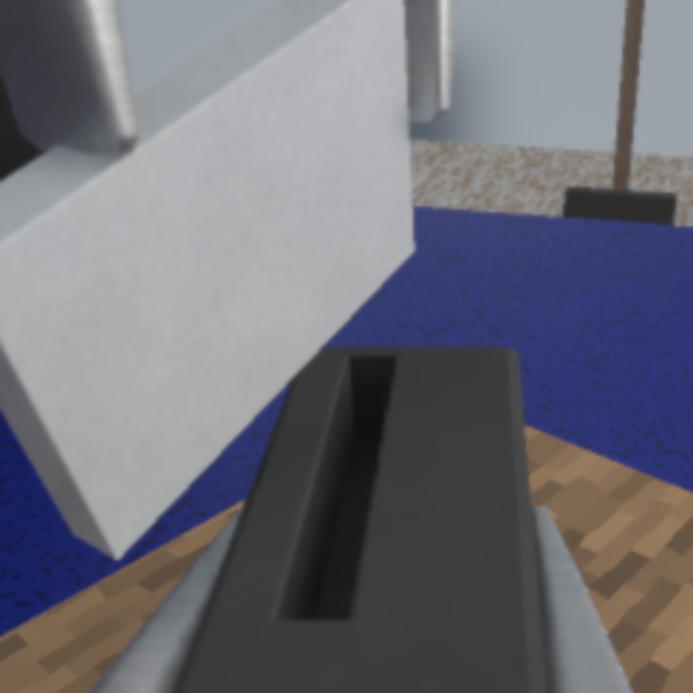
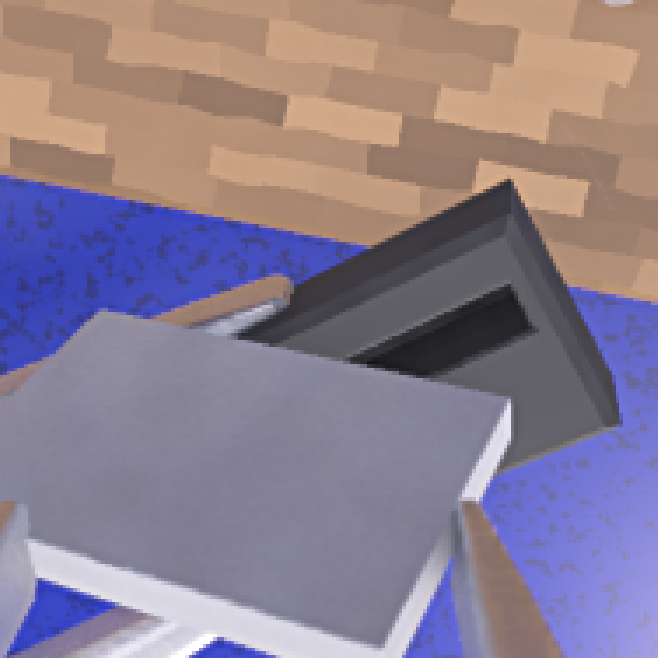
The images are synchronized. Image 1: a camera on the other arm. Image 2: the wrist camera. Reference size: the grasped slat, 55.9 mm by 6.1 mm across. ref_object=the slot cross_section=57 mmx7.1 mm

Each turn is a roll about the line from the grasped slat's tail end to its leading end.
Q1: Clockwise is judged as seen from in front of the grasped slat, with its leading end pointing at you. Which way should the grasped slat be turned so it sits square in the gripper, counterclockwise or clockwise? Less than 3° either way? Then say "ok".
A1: Counterclockwise
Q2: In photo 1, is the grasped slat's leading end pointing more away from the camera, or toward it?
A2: Away
